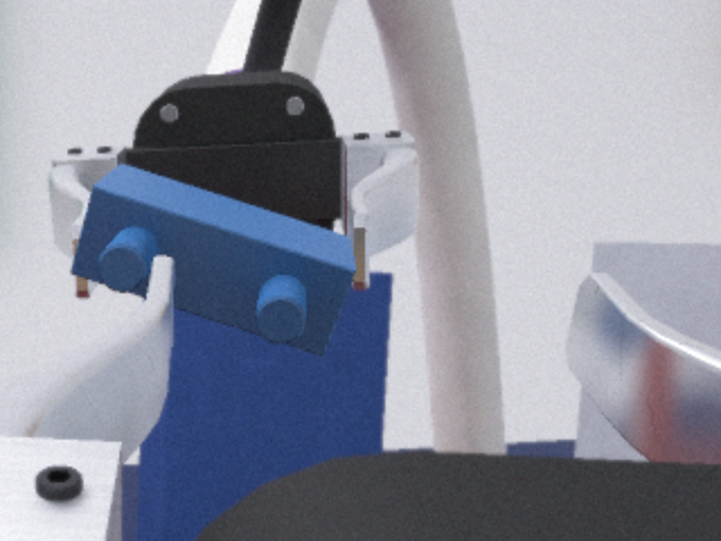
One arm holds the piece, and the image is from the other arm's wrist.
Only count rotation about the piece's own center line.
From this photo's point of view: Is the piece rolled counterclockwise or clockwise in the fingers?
clockwise

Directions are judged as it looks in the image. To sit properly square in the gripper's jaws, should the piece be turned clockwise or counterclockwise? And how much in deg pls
counterclockwise, 20°

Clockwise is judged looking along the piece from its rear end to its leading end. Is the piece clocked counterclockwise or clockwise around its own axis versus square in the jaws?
counterclockwise

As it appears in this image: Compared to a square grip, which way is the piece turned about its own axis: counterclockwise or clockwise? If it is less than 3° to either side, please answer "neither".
clockwise
